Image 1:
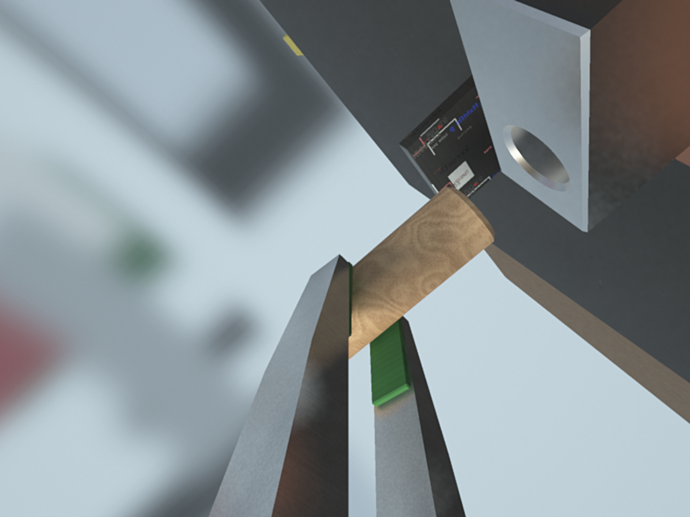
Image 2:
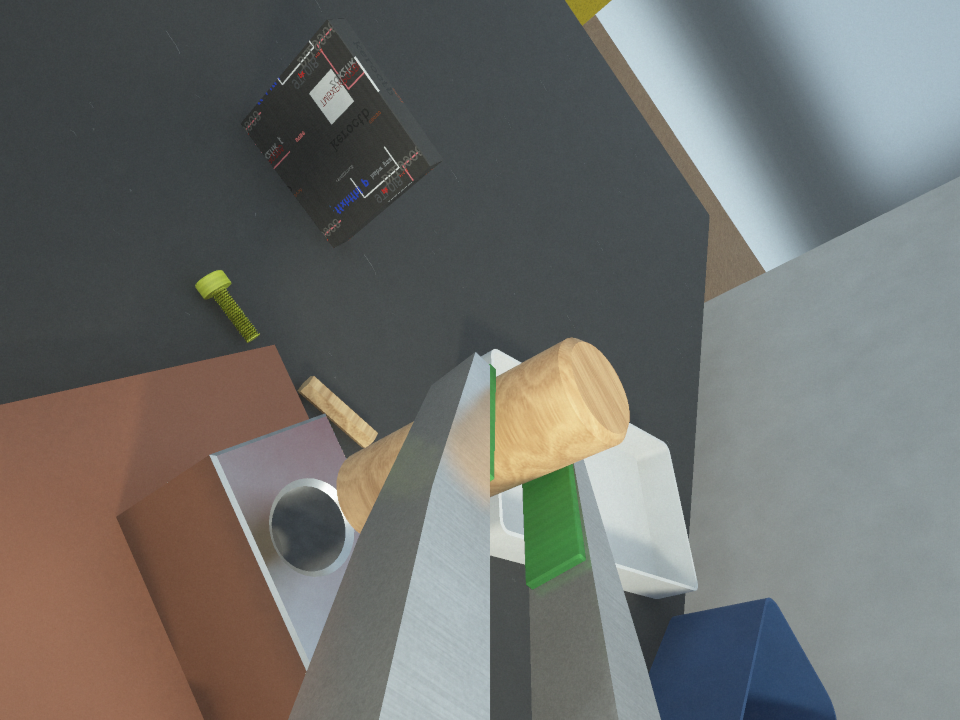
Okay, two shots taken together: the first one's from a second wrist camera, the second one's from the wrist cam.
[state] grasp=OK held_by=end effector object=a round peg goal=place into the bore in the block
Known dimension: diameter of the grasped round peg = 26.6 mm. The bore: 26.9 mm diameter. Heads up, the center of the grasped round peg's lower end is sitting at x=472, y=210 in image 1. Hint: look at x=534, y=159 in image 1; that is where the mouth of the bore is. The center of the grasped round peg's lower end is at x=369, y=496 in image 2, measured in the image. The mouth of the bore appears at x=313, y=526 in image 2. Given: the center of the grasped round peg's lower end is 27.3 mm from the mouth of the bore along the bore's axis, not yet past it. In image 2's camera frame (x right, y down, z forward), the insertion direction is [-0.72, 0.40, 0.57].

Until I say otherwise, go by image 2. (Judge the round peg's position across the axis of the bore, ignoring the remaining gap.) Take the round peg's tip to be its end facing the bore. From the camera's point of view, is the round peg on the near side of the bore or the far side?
The far side.

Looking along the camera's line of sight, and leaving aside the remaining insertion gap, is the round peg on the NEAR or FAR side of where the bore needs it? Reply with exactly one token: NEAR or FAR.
FAR

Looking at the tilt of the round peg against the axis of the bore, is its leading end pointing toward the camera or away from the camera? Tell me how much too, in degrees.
Toward, 2°

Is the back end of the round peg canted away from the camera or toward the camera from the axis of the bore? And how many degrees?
Away, 2°

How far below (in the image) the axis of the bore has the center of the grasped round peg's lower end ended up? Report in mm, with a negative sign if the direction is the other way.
-1.1
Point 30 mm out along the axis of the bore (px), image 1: x=469, y=217
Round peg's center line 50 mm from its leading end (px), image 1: x=369, y=297
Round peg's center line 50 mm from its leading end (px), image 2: x=496, y=436
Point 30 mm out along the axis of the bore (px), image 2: x=373, y=499
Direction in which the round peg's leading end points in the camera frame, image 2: [-0.74, 0.42, 0.53]
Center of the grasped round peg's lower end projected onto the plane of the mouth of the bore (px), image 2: x=316, y=521
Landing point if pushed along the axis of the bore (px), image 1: x=531, y=158

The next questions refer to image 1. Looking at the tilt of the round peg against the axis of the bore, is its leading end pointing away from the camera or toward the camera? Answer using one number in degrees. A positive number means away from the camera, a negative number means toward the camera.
-2

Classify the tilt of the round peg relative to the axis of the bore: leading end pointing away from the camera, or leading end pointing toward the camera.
Toward
